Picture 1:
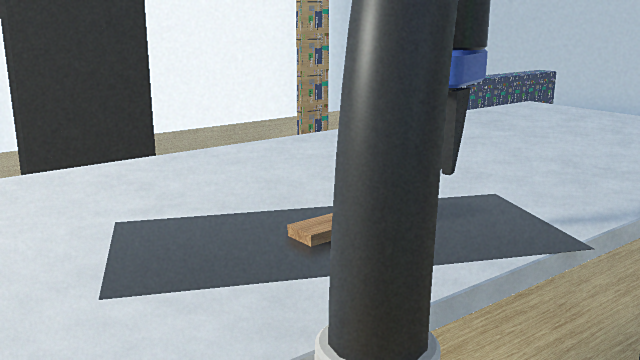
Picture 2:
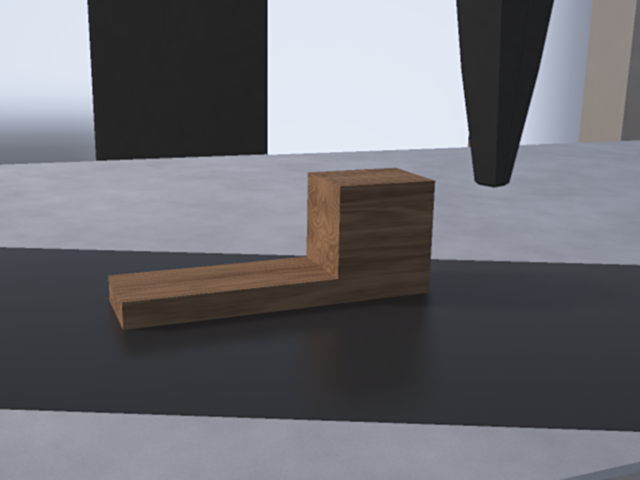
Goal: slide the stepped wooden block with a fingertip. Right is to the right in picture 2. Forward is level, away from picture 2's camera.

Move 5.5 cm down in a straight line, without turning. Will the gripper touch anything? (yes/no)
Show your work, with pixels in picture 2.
Path of the gripper's tip: (491, 185) to (482, 305)
Height above the table: 6.8 cm to 1.3 cm
Nothing is in the way.
Answer: no
